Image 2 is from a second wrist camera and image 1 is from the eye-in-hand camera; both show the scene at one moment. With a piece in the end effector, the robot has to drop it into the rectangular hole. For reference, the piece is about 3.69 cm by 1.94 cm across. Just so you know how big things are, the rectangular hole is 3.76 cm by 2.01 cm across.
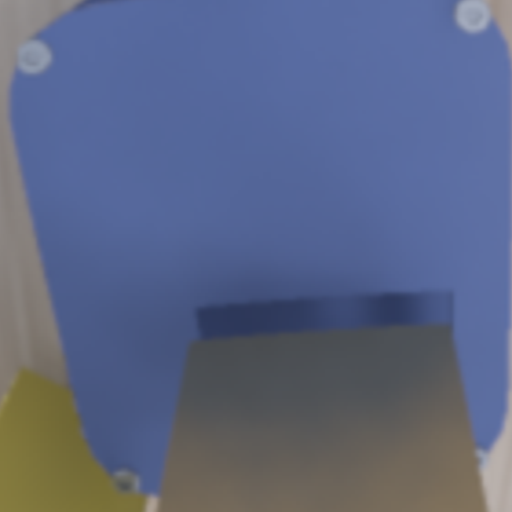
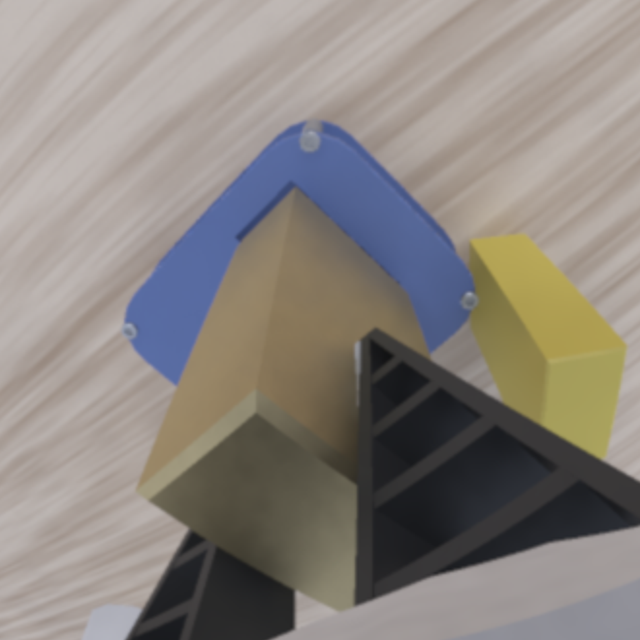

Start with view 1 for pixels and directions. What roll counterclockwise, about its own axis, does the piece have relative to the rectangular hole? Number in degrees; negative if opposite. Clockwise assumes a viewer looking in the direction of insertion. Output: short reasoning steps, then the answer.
Across its leading end, its midline runs from (208, 392) to (442, 377)
Matched to the rectangular hole, that would run from (208, 392) to (442, 377)
So it's rolled about 0°
Answer: 0
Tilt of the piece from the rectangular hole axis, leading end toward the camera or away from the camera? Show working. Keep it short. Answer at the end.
If it were straight, the piece would be seen about 30° from end-on
It's seen about 32° from end-on
Its rear end leans 32 - 30 = 2° away from the camera, so its leading end points toward the camera
Answer: Toward
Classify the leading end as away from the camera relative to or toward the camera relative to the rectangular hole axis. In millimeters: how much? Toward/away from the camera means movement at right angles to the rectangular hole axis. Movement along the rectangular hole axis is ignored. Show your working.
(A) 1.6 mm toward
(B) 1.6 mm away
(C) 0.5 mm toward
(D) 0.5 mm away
View 1: leading end at (324, 383), rectangular hole at (328, 356)
View 2: leading end at (324, 267), rectangular hole at (318, 261)
Let g be the gap along the axis, d the offset away from view 1's camera, and s the offset to the right in view 1
s ≈ -0.6 mm
In view 1 it looks 4.0 mm out along the axis: 0.48 g + 0.88 d = 4.0
In view 2 it looks 1.4 mm out along the axis: 0.38 g - 0.66 d - 0.65 s = 1.4
Solving: g = 5.4 mm, d = 1.6 mm
Answer: B
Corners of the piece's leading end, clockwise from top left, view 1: (199, 343), (441, 327), (442, 424), (216, 438)
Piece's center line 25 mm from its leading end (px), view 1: (325, 487)
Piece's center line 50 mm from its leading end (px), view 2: (325, 386)
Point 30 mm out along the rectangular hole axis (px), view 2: (314, 319)
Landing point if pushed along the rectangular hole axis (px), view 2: (324, 259)
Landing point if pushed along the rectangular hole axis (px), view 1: (324, 365)
